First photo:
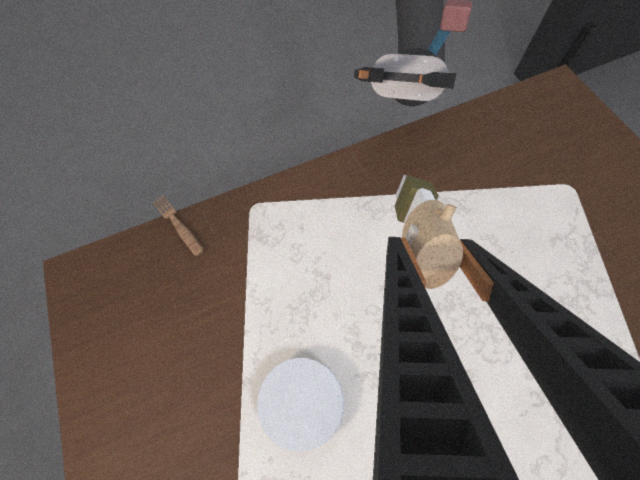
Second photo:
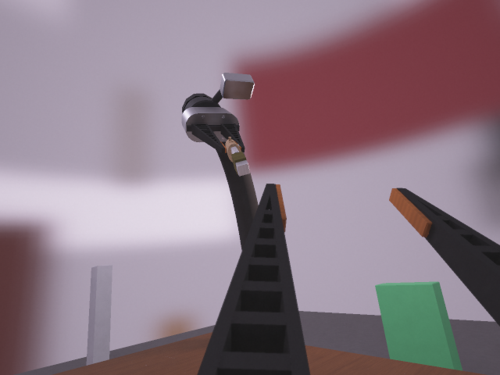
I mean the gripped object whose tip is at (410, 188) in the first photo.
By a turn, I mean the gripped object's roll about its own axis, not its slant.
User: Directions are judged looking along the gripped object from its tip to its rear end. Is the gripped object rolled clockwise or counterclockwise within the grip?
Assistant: counterclockwise
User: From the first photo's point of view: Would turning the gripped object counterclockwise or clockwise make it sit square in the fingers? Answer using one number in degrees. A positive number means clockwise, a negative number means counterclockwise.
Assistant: -15
